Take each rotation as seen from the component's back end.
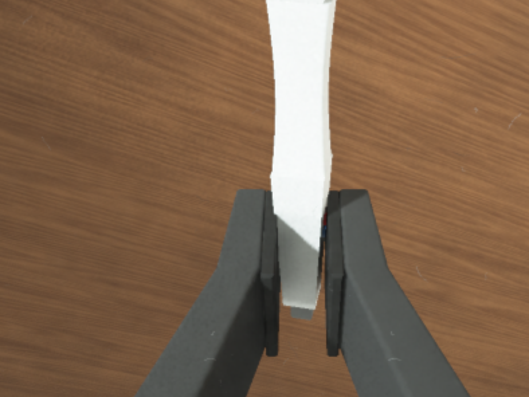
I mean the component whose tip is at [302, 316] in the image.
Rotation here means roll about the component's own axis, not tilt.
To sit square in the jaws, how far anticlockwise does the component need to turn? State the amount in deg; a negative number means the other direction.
11
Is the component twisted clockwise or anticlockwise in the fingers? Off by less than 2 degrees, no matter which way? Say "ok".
clockwise
